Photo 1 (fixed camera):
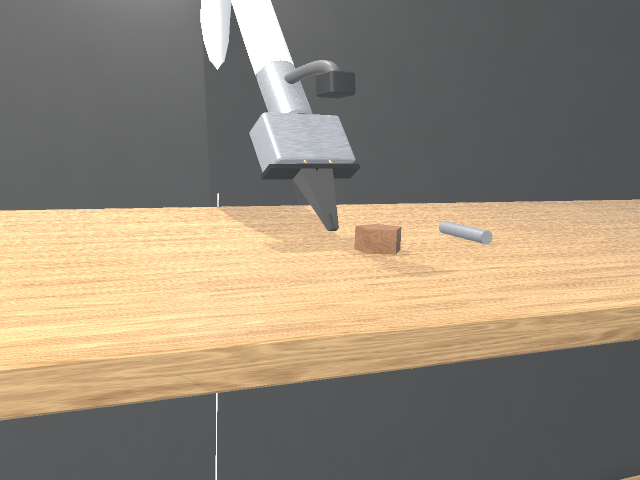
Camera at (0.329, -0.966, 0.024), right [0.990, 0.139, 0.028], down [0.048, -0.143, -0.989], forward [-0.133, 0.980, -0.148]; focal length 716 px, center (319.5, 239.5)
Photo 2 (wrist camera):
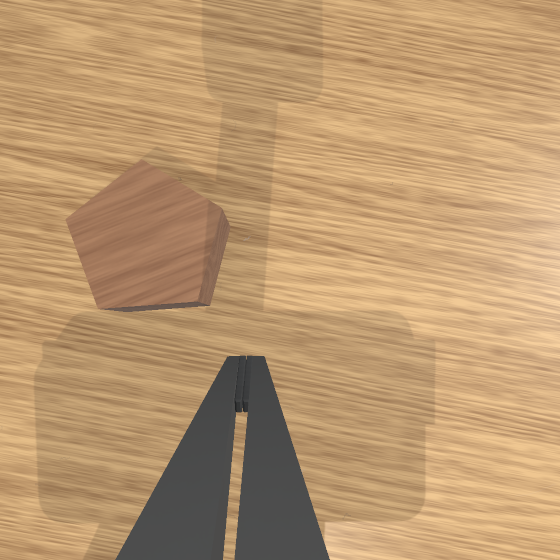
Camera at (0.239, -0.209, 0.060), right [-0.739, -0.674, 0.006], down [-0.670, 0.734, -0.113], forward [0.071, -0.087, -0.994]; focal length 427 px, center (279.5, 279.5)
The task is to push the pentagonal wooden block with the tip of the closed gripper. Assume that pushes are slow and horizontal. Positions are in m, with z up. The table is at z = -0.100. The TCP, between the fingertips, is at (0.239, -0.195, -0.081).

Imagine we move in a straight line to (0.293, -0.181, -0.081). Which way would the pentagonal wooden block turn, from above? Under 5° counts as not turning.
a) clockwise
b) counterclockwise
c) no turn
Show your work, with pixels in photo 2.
The push goes from (246, 360) to (98, 280).
In photo 2, it goes mostly left.
The center of mass is at (156, 246). Projected to the push's height, it's at (150, 242).
The push's line passes below the center of mass.
Pushing left, below the center of mass, turns it clockwise.
Answer: a

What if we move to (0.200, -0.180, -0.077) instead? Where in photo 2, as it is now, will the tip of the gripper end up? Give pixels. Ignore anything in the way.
(306, 487)

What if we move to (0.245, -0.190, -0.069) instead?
(217, 363)
